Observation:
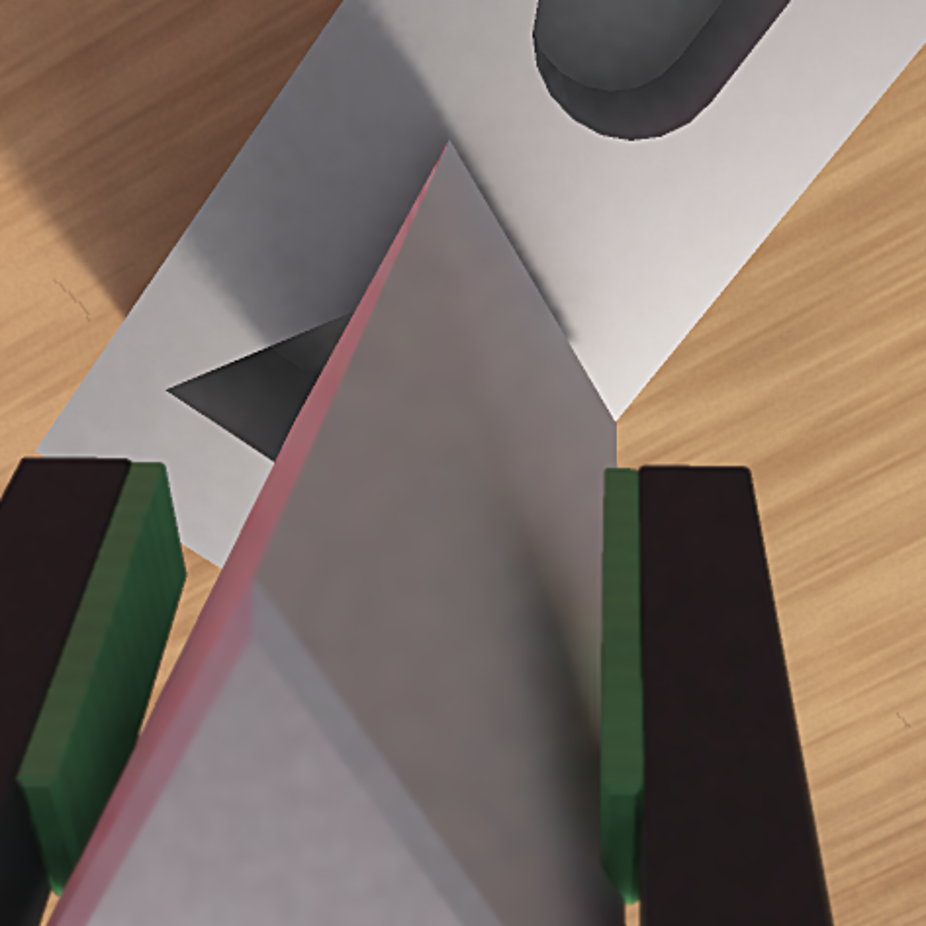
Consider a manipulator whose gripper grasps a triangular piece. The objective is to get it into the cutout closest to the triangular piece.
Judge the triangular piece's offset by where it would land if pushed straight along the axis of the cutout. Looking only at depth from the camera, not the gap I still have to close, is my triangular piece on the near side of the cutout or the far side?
It's on the near side.
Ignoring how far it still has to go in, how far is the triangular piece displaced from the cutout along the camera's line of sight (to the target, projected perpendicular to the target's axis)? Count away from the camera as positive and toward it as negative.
-13.8 mm
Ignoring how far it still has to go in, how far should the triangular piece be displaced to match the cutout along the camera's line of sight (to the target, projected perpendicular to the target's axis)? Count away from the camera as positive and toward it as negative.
+13.8 mm
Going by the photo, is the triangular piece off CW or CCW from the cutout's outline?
It's off 37° CCW.
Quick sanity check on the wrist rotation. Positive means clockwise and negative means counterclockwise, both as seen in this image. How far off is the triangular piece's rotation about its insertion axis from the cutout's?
-37°
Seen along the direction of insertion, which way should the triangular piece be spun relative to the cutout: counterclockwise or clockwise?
It should be spun clockwise.
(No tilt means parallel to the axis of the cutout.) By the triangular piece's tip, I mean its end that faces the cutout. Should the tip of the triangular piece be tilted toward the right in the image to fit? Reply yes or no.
no
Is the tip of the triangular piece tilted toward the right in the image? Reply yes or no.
yes
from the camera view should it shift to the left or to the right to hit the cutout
to the left
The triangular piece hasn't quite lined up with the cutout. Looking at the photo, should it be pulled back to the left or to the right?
It should be pulled back to the left.
